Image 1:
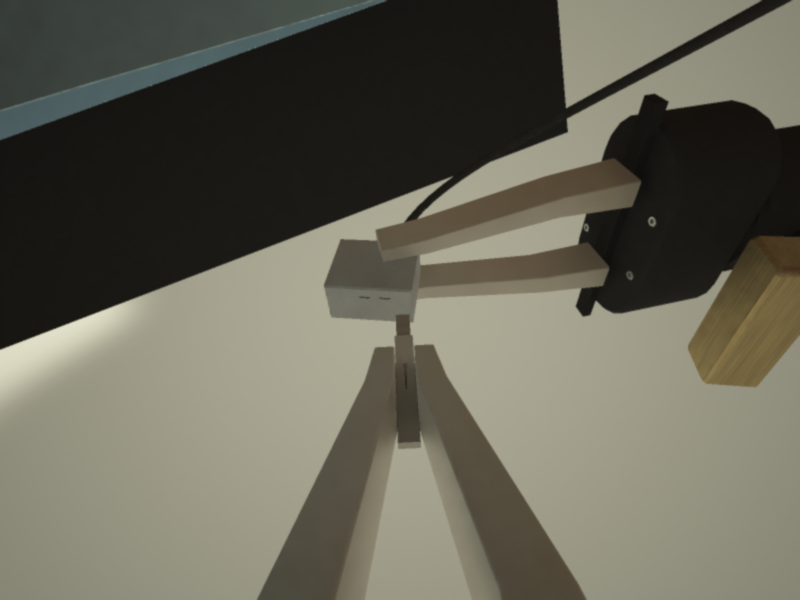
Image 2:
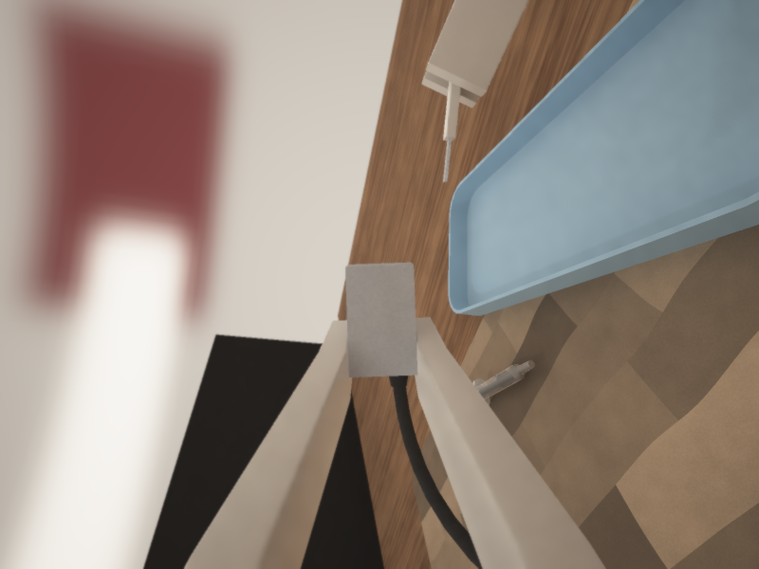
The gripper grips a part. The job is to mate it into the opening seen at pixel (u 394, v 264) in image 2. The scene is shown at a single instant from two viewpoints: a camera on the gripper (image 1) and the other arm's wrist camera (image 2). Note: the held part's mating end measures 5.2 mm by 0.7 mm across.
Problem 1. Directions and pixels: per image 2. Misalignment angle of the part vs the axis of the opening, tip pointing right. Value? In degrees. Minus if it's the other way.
-7
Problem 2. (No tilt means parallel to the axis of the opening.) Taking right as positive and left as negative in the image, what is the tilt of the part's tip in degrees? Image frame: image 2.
-7°
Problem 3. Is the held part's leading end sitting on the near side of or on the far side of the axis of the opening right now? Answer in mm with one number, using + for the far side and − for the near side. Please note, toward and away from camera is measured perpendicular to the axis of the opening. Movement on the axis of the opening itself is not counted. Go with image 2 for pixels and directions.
-10
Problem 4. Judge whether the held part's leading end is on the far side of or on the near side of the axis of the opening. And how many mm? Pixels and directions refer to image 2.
near side, 10 mm
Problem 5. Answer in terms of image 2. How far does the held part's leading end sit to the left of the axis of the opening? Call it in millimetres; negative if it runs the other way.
-17
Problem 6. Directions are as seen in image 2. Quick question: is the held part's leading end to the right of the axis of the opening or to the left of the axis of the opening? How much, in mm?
right, 17 mm
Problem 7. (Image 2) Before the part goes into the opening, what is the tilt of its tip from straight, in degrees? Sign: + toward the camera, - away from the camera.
-9°
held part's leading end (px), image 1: (402, 315)
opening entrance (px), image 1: (384, 298)
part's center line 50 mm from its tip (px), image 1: (408, 425)
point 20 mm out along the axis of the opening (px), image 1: (377, 332)
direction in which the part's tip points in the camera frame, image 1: [-0.03, -0.62, 0.79]
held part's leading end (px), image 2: (444, 182)
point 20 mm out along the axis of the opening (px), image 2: (392, 205)
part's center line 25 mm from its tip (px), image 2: (453, 96)
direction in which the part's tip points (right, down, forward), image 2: [-0.08, 0.98, 0.16]
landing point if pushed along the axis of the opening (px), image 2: (447, 260)
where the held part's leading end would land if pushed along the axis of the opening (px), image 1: (409, 272)
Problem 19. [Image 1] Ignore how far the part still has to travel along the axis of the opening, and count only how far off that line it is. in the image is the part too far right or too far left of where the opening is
too far right
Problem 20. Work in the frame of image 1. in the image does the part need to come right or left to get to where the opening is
left
